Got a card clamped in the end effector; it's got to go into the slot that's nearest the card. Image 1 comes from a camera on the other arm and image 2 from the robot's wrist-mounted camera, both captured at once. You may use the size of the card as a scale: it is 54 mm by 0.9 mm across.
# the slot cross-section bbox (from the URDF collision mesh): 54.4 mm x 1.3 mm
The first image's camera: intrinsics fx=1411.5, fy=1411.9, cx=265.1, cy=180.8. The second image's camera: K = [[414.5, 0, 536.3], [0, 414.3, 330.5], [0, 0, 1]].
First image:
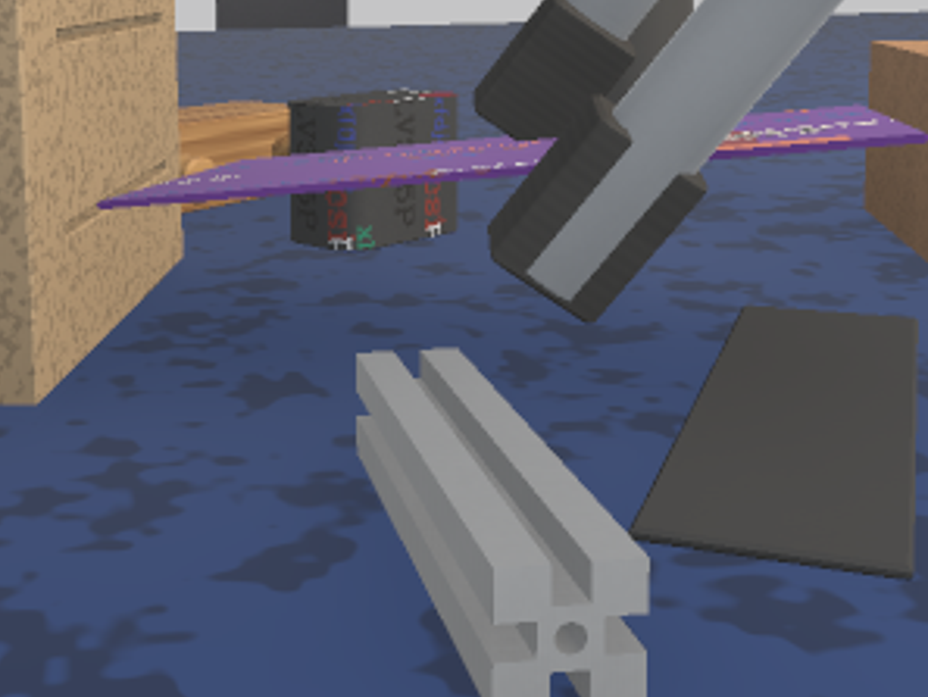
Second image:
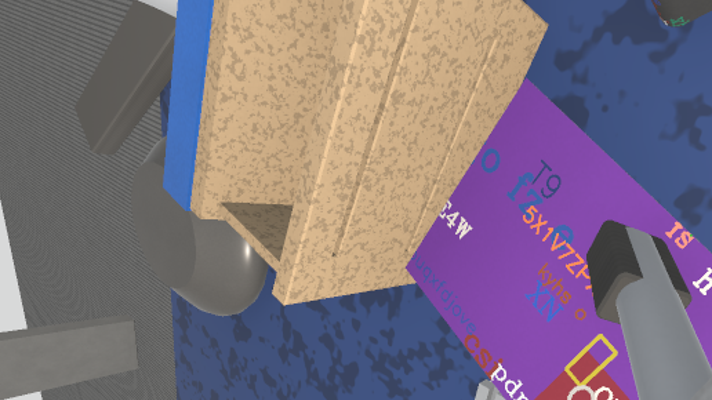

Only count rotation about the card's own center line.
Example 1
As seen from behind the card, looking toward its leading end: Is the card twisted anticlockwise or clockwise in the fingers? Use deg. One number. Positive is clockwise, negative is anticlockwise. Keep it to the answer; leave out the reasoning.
15.2
